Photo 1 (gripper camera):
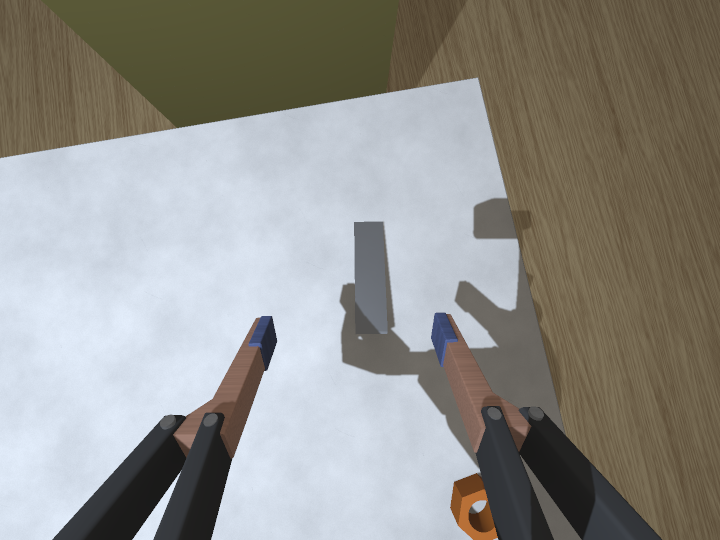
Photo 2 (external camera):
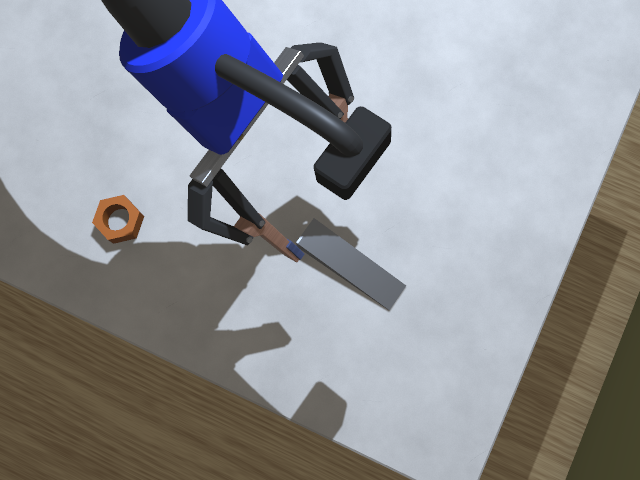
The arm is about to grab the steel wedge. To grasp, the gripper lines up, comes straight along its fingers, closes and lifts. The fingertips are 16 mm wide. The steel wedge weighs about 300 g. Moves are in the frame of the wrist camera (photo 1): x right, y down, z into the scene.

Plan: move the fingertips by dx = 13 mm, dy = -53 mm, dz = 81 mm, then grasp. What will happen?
The fingers miss it, and close on air.

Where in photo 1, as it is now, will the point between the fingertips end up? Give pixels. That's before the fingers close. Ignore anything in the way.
[370, 245]

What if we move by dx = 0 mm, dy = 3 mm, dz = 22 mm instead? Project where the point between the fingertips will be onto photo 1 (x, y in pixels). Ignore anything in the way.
[354, 325]

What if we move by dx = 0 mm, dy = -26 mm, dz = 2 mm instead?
[354, 281]
